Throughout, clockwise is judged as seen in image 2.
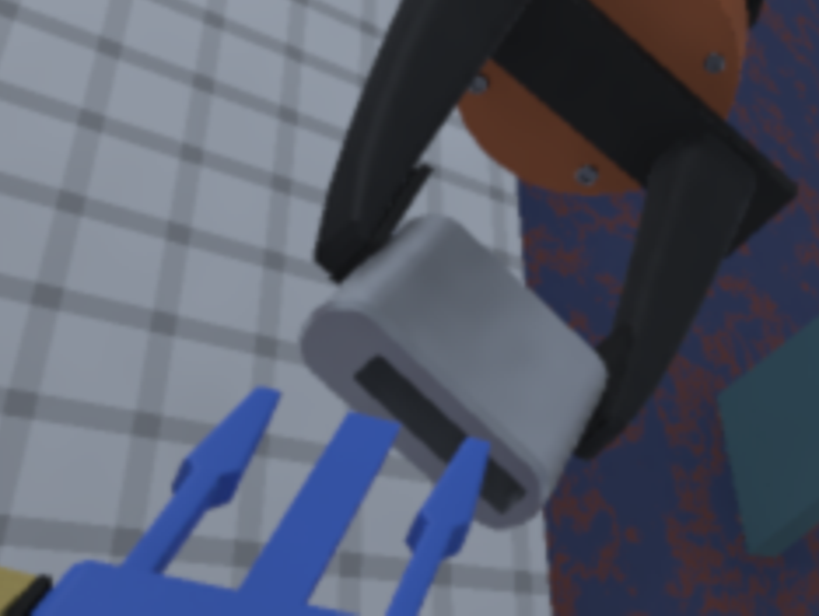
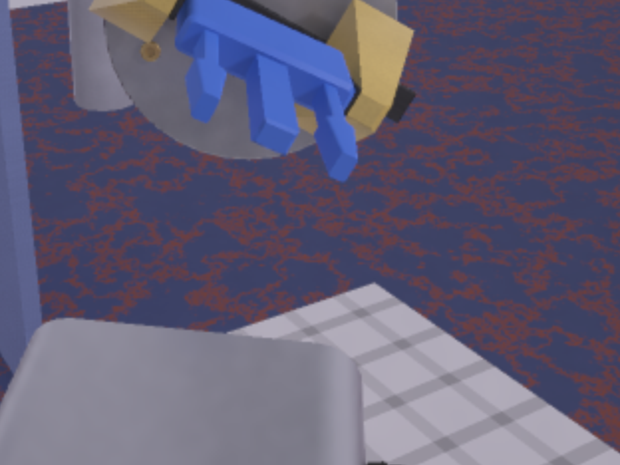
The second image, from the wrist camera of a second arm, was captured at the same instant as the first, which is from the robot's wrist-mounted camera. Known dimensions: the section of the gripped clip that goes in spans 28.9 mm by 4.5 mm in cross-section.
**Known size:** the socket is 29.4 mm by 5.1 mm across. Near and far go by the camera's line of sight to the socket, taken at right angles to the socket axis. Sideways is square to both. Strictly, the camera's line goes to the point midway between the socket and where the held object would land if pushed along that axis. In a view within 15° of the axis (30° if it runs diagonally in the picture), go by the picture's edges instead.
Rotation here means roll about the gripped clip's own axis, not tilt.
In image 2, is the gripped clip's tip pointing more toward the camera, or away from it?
toward
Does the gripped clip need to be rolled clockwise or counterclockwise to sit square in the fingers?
clockwise
